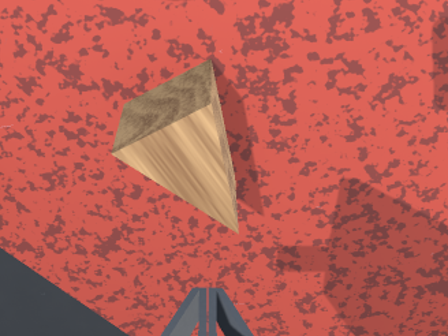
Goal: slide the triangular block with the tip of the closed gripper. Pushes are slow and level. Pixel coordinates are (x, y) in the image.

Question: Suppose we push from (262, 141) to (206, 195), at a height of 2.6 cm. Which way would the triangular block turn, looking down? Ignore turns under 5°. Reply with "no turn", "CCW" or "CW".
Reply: CW
